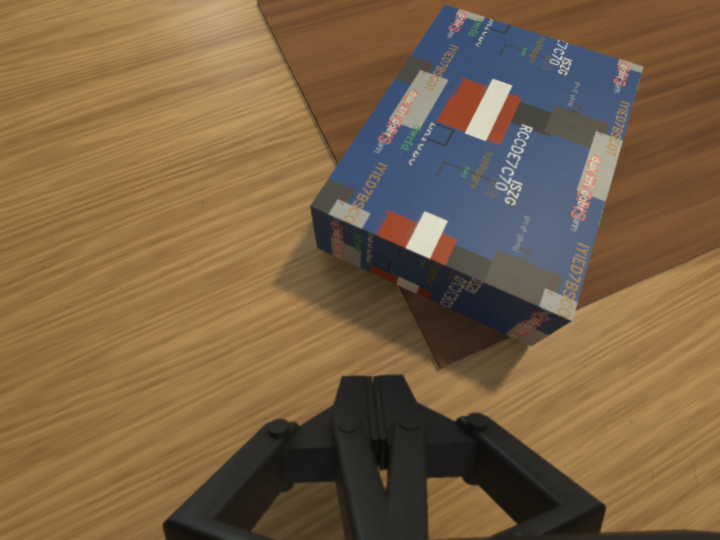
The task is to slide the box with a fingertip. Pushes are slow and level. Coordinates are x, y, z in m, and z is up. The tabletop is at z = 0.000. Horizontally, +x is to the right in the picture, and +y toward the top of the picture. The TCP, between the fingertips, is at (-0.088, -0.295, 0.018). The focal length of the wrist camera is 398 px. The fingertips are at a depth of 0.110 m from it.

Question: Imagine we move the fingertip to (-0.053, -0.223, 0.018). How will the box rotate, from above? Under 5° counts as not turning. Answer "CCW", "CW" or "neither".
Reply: neither
